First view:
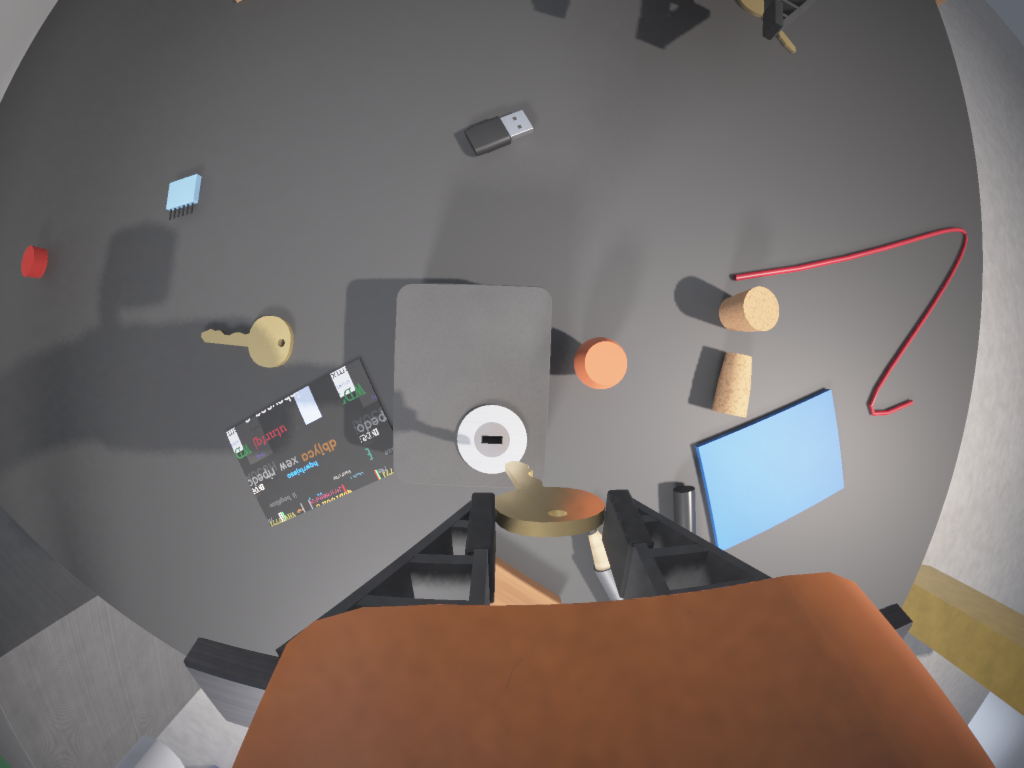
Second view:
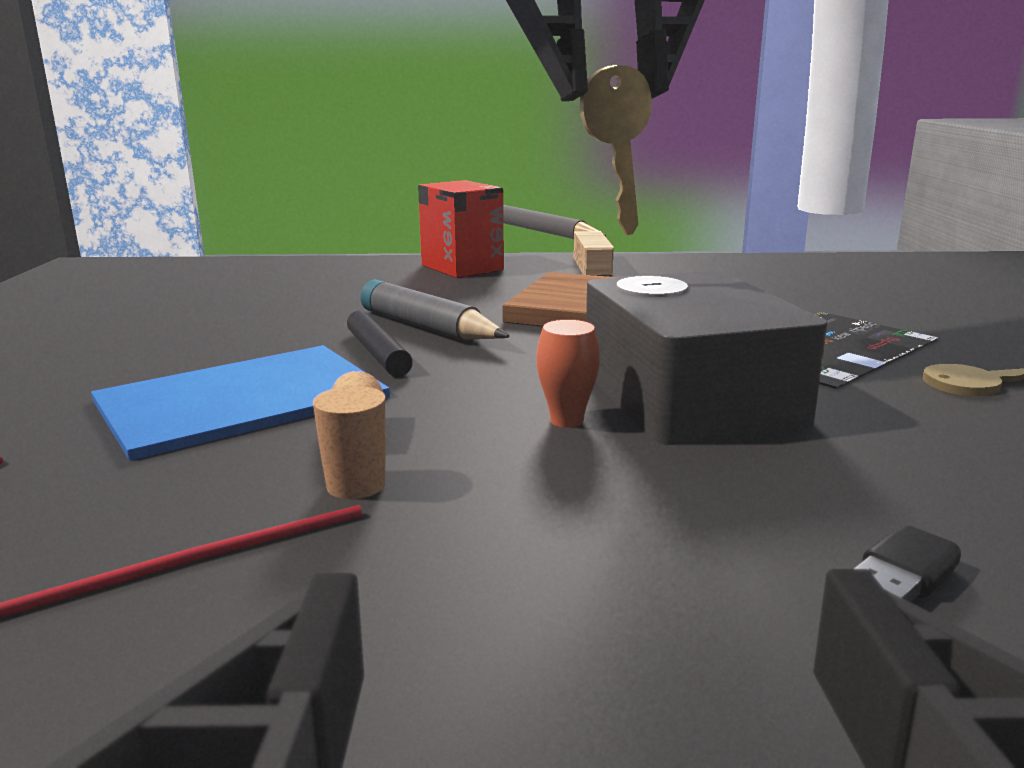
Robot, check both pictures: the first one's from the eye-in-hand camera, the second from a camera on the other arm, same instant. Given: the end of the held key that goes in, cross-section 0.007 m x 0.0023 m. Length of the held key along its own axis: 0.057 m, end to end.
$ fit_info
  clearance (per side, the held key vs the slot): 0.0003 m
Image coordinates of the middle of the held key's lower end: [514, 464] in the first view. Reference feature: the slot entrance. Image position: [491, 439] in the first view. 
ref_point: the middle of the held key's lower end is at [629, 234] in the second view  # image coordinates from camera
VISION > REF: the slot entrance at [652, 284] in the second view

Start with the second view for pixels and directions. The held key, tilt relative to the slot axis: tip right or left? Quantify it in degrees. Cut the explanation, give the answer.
right, 8°

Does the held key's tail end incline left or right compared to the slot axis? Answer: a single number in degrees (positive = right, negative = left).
-8

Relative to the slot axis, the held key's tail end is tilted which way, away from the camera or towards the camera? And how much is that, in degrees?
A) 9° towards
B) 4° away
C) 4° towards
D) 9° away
C

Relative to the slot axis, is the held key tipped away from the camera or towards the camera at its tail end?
towards

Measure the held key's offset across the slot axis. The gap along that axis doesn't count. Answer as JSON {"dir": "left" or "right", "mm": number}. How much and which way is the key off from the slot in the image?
{"dir": "left", "mm": 9.0}

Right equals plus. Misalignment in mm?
-9.0 mm

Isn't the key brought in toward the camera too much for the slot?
No

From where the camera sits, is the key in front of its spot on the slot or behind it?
behind
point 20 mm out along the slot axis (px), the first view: [490, 451]
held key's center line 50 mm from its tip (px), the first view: [555, 517]
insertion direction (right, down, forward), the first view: [-0.01, -0.07, 1.00]
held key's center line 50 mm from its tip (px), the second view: [614, 88]
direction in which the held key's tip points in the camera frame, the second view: [0.15, 0.91, 0.39]
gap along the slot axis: 17.8 mm
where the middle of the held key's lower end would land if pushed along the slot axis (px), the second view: [626, 282]
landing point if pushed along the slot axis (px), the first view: [513, 453]
